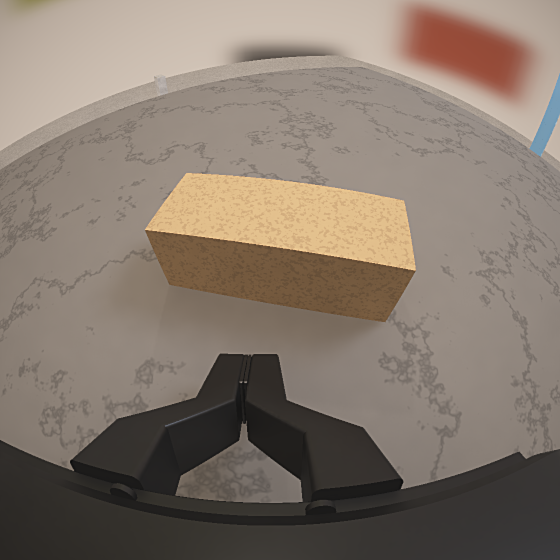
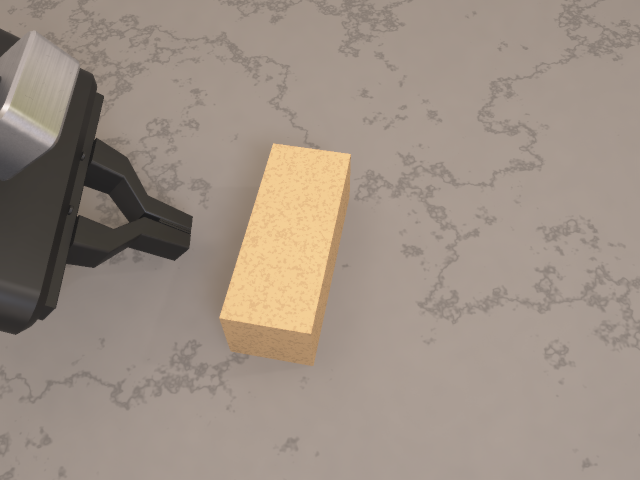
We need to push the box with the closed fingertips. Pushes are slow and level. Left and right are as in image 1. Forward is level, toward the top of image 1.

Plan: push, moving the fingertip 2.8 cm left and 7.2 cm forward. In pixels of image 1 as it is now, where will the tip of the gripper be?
(205, 238)

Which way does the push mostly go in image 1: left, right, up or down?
up

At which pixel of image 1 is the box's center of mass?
(281, 242)

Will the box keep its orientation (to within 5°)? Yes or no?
No
